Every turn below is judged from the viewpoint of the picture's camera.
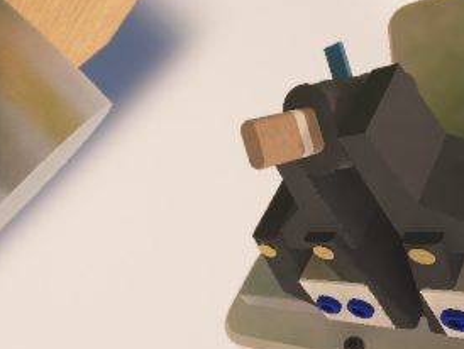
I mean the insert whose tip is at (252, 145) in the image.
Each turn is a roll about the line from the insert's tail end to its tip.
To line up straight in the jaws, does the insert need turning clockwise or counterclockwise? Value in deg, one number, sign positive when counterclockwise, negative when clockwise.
-9
